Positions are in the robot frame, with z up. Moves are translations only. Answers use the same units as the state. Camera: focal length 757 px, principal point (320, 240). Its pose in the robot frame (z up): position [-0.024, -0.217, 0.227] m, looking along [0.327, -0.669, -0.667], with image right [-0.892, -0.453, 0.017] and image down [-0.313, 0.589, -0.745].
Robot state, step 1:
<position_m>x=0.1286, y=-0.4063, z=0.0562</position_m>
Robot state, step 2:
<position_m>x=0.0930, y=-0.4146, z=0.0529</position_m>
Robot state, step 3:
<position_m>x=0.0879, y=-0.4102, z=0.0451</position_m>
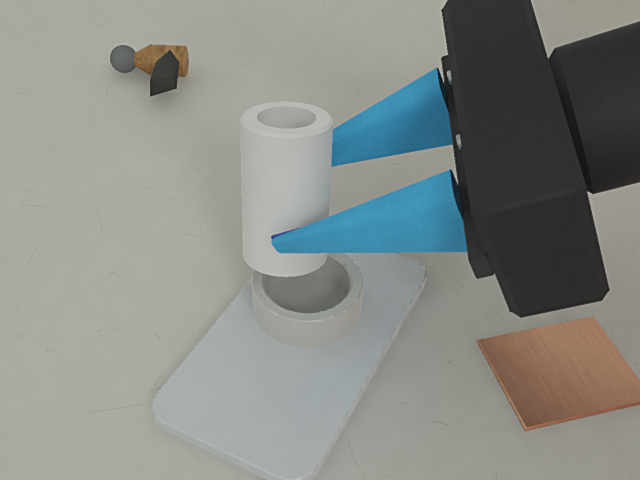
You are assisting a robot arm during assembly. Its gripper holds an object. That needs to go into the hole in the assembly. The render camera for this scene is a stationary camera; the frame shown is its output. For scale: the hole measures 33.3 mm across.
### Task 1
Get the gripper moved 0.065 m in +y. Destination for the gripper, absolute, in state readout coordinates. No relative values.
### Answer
x=0.0879, y=-0.3452, z=0.0451
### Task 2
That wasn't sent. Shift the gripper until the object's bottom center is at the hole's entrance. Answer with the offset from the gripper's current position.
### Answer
x=-0.0126, y=0.0053, z=-0.0039
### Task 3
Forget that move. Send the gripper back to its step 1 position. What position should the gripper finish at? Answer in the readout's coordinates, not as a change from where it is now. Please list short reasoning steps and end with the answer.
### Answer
Now at x=0.0879, y=-0.4102, z=0.0451
Move by x=0.0407, y=0.0039, z=0.0111
x: 0.0879 + 0.0407 = 0.1286
y: -0.4102 + 0.0039 = -0.4063
z: 0.0451 + 0.0111 = 0.0562
=> x=0.1286, y=-0.4063, z=0.0562
